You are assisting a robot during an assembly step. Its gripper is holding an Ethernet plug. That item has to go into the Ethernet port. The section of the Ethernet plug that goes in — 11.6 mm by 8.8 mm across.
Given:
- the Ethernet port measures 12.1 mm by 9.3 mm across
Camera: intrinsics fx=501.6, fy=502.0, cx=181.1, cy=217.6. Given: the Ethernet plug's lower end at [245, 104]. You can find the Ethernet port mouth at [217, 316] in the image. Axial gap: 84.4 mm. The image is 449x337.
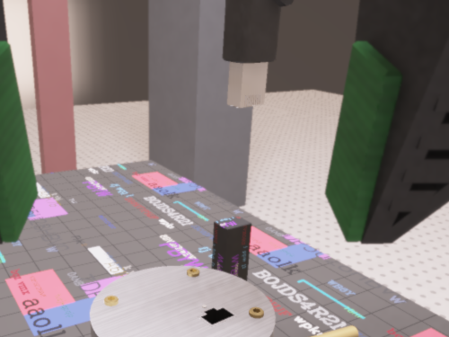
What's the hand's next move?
Swing the Ethernet plug's back end 2° away from the viewer, pivoting on its lower end. Shift the Ethernet plug 5.2 mm to the left and 5.3 mm toward the viewer. Then slide it straight in.
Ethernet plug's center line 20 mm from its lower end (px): [250, 45]
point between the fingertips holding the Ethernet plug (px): [257, 3]
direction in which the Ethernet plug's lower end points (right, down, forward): [-0.03, 0.91, 0.41]
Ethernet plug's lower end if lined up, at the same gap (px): [230, 106]
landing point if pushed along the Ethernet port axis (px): [230, 310]
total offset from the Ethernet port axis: 7.4 mm
